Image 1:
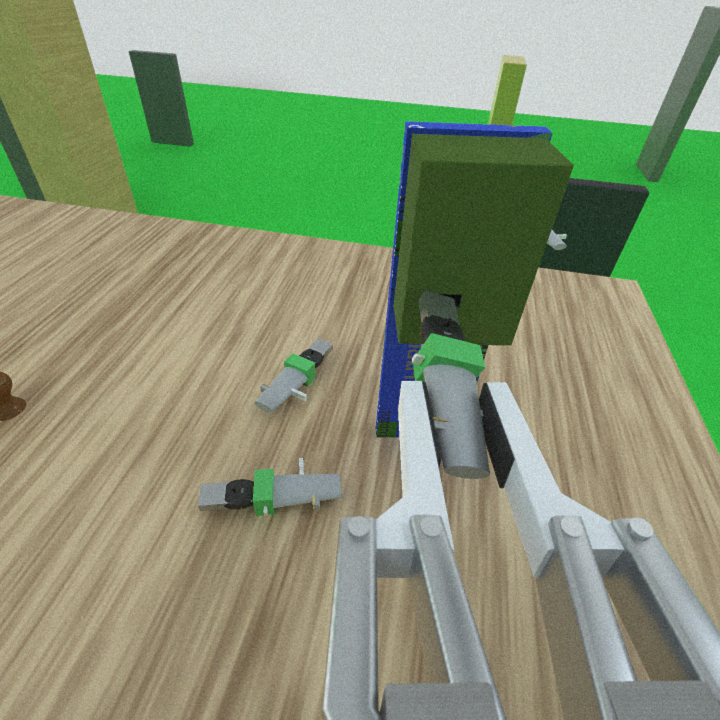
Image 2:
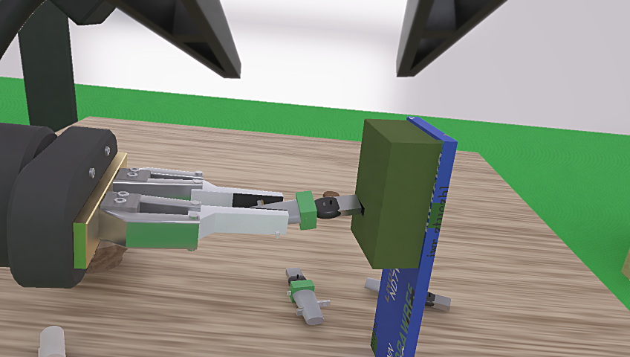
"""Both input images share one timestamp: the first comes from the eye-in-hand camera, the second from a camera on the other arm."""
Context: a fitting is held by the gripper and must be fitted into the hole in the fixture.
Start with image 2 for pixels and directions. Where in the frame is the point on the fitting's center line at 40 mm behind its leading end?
(292, 211)

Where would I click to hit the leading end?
(358, 204)

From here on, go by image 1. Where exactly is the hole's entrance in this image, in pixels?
(443, 300)

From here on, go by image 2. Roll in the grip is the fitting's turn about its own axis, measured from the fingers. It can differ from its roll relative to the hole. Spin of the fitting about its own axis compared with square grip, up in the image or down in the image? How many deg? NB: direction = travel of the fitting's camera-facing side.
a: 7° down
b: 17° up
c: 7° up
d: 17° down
d

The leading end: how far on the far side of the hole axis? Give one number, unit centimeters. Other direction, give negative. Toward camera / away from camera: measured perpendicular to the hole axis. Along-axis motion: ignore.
0.23

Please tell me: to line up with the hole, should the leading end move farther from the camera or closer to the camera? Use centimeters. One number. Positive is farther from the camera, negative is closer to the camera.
-0.23

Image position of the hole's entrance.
(360, 208)

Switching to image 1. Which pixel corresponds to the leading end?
(435, 298)

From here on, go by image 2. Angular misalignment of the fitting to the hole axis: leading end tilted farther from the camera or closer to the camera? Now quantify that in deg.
Closer, 3°

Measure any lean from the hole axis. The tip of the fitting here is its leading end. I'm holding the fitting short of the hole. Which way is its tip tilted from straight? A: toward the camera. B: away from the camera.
A

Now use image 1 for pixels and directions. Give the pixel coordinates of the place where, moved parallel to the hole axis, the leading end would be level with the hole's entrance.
(435, 297)

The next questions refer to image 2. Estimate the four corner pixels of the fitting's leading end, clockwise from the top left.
(356, 194), (361, 207), (360, 213), (355, 200)

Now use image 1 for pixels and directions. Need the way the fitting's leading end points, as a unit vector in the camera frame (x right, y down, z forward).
[-0.01, -0.76, 0.65]

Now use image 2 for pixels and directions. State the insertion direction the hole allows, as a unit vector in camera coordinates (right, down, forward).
[0.98, 0.01, 0.21]

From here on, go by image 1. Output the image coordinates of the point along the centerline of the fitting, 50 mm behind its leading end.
(455, 409)

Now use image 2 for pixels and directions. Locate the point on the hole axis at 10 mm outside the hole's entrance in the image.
(344, 208)

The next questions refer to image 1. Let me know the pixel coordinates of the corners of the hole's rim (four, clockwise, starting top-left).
(427, 294), (461, 295), (458, 307), (425, 306)

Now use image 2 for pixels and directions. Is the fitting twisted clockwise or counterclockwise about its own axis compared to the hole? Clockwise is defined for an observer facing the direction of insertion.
Clockwise

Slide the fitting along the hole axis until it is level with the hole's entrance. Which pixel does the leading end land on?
(359, 204)

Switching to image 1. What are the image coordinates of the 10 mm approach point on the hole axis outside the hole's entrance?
(447, 316)

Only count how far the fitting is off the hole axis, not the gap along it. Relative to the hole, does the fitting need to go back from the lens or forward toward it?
Back from the lens, 2.4 mm.

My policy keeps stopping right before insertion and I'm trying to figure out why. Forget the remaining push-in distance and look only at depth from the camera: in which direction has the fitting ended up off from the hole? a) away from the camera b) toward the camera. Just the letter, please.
b

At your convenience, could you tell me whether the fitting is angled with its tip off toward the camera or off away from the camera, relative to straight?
Toward
